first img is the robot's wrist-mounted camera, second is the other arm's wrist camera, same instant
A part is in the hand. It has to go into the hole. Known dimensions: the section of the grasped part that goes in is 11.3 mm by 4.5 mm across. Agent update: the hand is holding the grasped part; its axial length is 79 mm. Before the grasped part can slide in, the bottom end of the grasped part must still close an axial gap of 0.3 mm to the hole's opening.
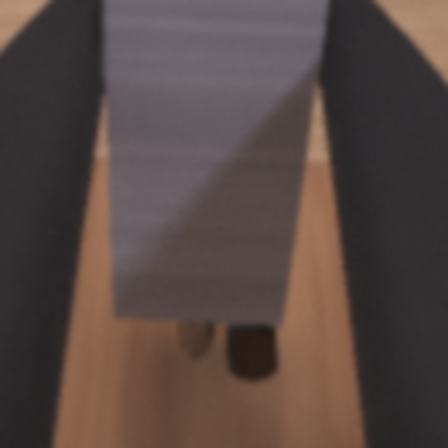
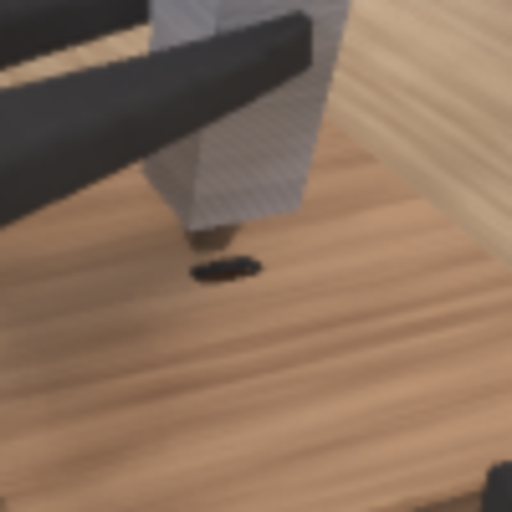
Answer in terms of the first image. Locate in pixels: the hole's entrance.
(252, 346)

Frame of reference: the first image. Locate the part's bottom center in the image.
(195, 342)

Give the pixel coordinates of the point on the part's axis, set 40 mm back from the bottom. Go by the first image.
(211, 50)

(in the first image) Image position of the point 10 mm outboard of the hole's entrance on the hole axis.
(254, 283)

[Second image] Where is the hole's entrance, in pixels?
(226, 270)

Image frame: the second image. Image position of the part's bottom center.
(209, 247)

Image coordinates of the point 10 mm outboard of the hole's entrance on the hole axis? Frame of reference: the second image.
(232, 219)

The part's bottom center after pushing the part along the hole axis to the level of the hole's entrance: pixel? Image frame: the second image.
(209, 248)

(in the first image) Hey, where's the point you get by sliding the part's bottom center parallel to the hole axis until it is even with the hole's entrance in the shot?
(195, 343)

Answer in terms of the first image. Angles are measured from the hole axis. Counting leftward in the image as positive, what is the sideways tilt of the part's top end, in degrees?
-2°

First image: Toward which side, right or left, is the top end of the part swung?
right

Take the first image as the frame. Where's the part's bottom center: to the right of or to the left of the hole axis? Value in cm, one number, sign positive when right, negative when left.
-0.70

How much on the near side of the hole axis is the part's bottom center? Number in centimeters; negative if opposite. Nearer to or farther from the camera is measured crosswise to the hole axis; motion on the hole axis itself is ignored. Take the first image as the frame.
-0.03

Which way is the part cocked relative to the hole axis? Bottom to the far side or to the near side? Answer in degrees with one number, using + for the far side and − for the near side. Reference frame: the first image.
-1

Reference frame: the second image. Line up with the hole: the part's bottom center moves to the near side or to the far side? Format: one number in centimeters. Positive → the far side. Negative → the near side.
-0.62

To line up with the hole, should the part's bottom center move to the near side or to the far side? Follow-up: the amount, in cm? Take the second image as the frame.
Near side, 0.62 cm

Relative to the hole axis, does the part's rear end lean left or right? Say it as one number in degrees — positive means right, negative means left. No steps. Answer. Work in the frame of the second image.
2
